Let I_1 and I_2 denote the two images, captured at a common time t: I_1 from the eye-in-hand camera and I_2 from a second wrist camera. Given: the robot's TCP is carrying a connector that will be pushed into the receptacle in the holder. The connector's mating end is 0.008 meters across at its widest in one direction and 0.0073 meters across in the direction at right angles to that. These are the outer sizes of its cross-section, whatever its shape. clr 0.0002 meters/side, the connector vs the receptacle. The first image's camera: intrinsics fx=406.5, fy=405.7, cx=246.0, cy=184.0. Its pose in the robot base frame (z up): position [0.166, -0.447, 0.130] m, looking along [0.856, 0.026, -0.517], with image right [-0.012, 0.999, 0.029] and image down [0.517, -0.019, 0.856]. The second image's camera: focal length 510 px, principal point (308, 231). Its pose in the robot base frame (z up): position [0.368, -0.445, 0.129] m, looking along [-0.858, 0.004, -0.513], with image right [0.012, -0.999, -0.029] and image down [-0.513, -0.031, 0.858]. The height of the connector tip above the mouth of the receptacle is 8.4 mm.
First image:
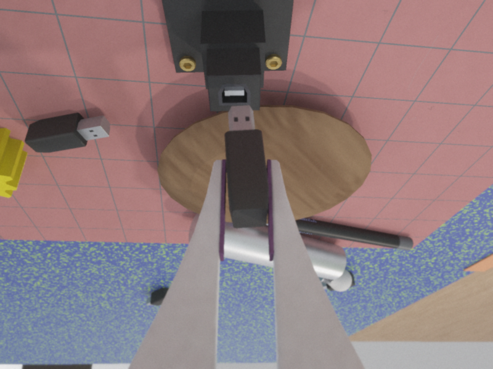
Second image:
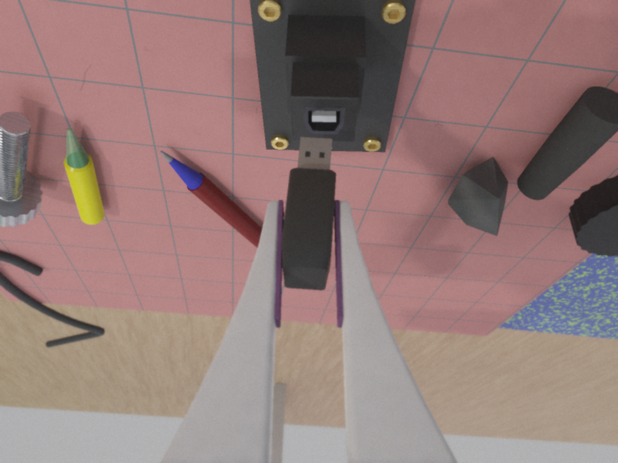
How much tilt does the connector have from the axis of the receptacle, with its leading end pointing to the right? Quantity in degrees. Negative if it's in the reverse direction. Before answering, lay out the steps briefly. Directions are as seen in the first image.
Leading end at (240, 112)
30 mm back along its center line: (247, 193)
If it were straight, that would be at (242, 193)
The difference has a component of 4.8 px to the right
At about 3.53 px/mm, that's 4.8 / 3.53 = 1.4 mm
Its back end leans asin(1.4 / 30) = 3° that way, so its leading end points to the left
=> -3

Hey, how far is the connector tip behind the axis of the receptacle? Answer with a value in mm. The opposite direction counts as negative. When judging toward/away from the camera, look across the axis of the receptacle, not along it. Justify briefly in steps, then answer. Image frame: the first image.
The first image: leading end at (240, 112), receptacle at (234, 94)
The second image: leading end at (316, 146), receptacle at (324, 121)
Let g be the gap along the axis, d the offset away from the first image's camera, and s the offset to the right in the first image
s ≈ 1.9 mm
In the first image it looks 5.7 mm out along the axis: 0.72 g + 0.69 d - 0.01 s = 5.7
In the second image it looks 6.5 mm out along the axis: 0.73 g - 0.68 d - 0.01 s = 6.5
Solving: g = 8.4 mm, d = -0.5 mm
=> -0.5

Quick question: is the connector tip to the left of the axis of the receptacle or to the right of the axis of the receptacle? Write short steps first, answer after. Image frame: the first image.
Leading end at (240, 112), receptacle at (234, 94)
Gap along the axis ≈ 8.4 mm
Pushed straight in, it lands at (240, 93)
Its miss has a component of 5.6 px to the right
Scale that way ≈ 3.01 px/mm
Offset = 5.6 / 3.01 = 1.9 mm
=> right
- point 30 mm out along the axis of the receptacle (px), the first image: (235, 170)
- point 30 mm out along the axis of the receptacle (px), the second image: (322, 215)
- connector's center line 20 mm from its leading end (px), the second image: (310, 211)
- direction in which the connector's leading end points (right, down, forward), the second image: [0.07, -0.86, 0.51]
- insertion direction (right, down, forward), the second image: [0.03, -0.86, 0.51]
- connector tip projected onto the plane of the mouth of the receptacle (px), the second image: (316, 122)
